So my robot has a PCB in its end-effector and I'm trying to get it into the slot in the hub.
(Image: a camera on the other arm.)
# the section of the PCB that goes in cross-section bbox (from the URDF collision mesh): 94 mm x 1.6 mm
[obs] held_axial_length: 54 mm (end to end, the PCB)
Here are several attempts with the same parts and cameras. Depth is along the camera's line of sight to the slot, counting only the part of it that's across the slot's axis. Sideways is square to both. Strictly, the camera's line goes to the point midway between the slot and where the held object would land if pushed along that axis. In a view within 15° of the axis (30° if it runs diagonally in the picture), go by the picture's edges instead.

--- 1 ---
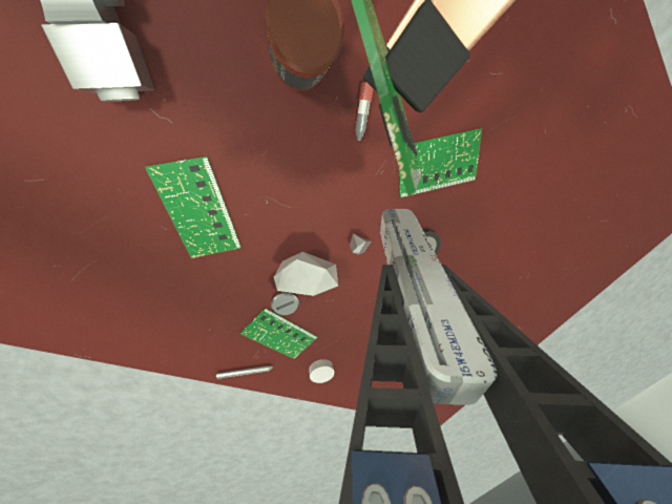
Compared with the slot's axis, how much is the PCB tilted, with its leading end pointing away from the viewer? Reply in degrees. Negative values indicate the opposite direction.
-14.9
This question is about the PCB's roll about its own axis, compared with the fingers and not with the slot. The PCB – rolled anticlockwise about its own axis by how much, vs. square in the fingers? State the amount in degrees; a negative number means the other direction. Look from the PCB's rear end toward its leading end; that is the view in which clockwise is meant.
-10.8
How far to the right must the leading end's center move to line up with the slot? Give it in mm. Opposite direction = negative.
3.0
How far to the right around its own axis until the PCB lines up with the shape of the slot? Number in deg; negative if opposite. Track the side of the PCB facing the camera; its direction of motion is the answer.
14.6
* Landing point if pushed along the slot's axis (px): (402, 265)
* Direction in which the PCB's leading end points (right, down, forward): [0.35, 0.91, 0.22]

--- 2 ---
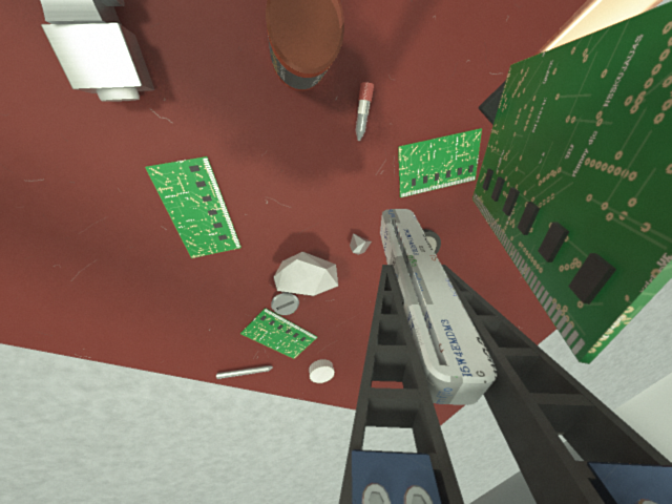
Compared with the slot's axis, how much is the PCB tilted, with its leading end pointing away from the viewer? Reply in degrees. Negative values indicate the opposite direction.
-3.0
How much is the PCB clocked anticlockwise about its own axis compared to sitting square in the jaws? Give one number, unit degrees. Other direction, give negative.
0.1
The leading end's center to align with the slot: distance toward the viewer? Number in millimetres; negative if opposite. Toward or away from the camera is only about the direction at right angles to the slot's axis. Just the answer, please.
-0.3
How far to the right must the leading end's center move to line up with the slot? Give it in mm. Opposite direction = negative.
-29.6
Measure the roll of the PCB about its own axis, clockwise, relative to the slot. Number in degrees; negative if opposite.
13.1
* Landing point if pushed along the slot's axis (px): (481, 287)
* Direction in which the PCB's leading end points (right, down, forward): [0.05, 0.84, 0.54]

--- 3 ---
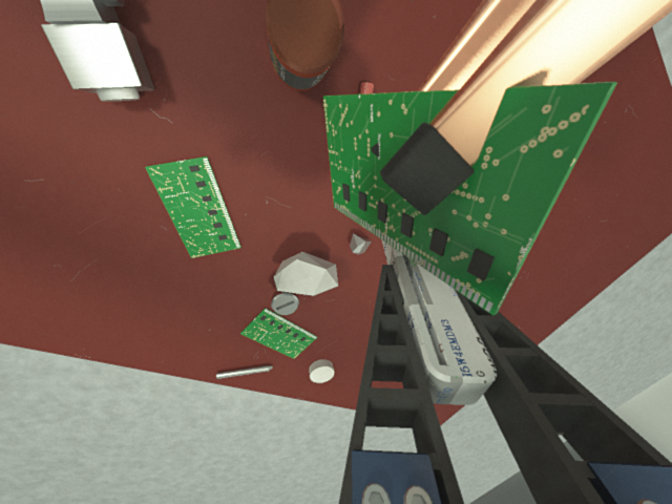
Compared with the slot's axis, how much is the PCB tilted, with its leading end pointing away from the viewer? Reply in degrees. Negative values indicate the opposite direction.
1.4
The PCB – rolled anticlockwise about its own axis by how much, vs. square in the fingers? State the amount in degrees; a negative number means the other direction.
31.6
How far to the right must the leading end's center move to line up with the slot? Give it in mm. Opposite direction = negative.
10.7
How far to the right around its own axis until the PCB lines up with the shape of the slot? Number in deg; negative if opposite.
-31.6
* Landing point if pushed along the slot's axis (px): (385, 265)
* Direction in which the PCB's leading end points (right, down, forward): [0.10, 0.79, 0.60]

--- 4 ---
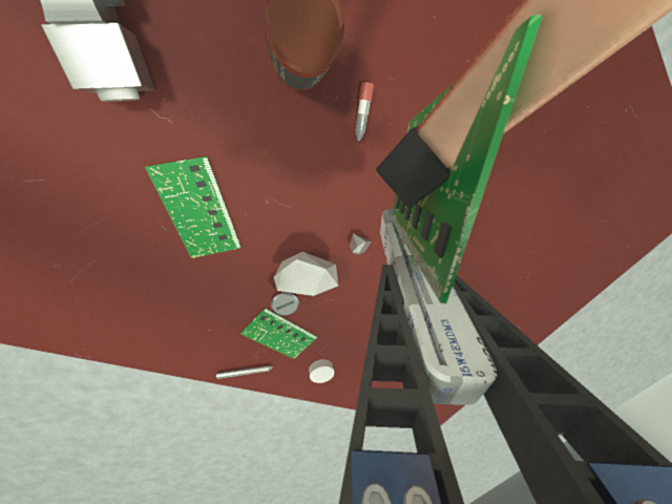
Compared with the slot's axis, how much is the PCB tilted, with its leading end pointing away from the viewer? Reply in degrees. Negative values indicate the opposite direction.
-15.8
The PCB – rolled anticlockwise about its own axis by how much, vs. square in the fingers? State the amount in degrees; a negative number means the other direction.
29.5
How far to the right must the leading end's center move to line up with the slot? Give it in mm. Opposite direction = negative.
2.9
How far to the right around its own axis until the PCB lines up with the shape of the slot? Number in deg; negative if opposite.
3.9
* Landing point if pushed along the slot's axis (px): (402, 265)
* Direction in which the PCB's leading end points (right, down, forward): [-0.09, 0.92, 0.38]

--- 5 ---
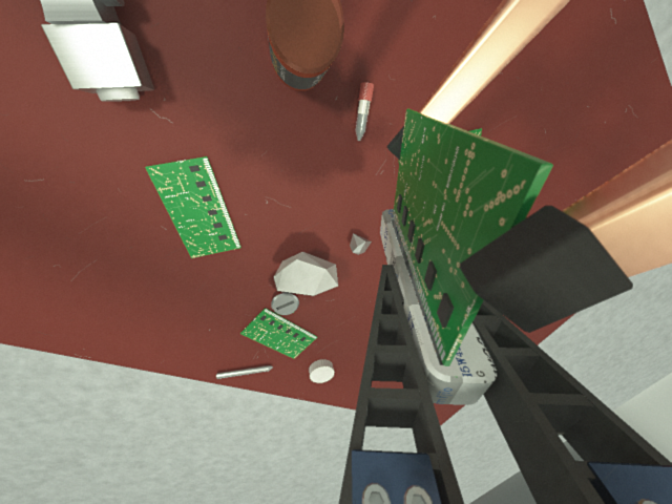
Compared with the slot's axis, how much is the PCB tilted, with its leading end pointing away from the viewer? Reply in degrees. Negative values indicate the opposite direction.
0.0
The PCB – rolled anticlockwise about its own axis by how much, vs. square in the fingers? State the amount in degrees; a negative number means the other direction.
0.0
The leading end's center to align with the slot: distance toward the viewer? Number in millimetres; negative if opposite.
-3.8
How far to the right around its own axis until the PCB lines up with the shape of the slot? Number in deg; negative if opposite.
0.9
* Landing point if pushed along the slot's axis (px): (408, 271)
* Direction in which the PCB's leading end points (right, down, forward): [0.04, 0.80, 0.60]
